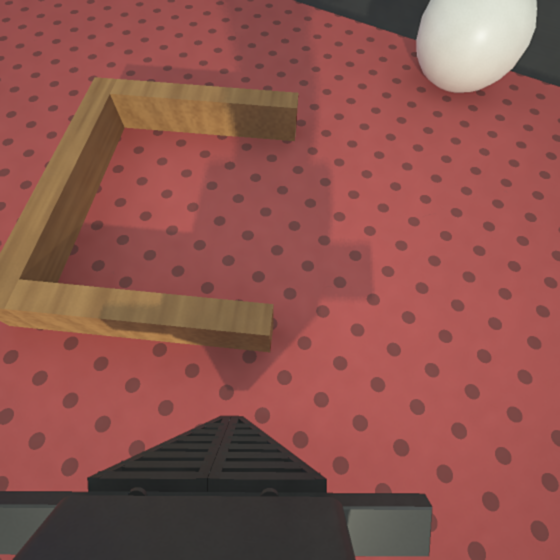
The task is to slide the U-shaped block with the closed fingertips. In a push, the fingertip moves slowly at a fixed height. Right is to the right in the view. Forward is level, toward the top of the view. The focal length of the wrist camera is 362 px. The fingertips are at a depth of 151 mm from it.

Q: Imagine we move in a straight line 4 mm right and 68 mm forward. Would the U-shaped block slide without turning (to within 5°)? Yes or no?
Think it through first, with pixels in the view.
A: The push goes from (231, 420) to (248, 276).
In the view, it goes mostly up.
The center of mass is at (136, 193).
The push's line passes right of the center of mass.
Pushing up, right of the center of mass, turns it counterclockwise.
Answer: No
